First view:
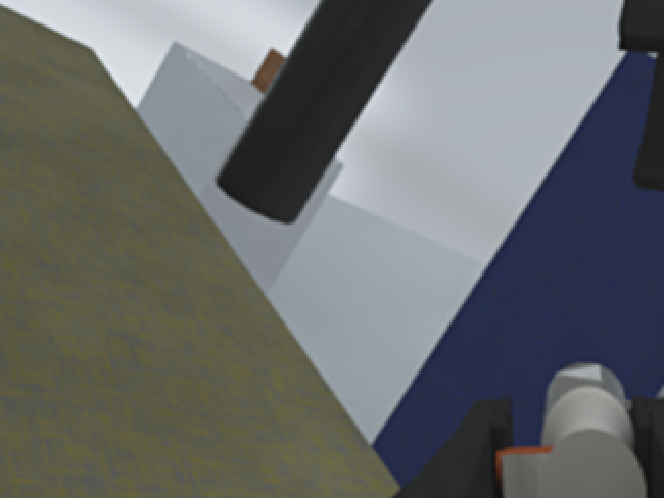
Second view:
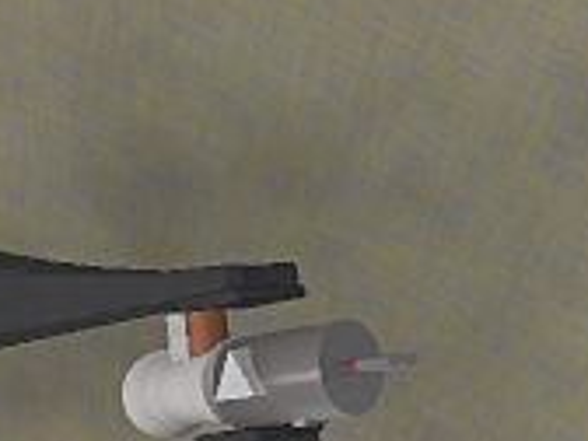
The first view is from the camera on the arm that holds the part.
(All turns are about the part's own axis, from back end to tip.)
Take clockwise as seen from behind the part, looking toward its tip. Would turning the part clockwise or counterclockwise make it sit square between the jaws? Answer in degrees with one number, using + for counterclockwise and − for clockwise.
-1
